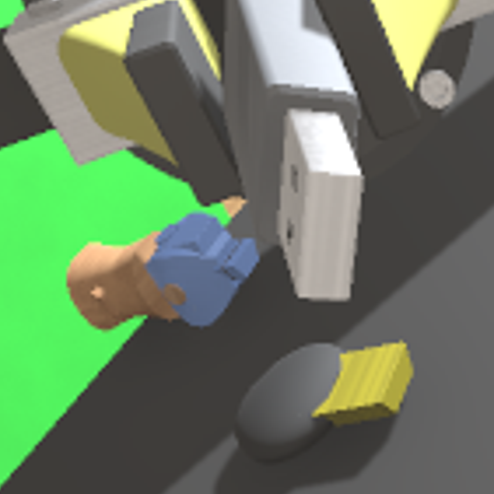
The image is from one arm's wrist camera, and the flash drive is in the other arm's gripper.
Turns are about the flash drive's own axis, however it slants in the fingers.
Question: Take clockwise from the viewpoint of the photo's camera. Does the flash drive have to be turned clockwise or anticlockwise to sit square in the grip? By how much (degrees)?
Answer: 29° anticlockwise
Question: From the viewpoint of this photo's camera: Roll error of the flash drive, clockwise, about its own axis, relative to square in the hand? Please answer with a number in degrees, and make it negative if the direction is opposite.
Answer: 29
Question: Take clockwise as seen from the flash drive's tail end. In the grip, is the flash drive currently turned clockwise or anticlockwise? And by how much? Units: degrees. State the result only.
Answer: 29° anticlockwise
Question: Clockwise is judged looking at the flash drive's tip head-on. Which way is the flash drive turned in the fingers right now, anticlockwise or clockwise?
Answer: clockwise
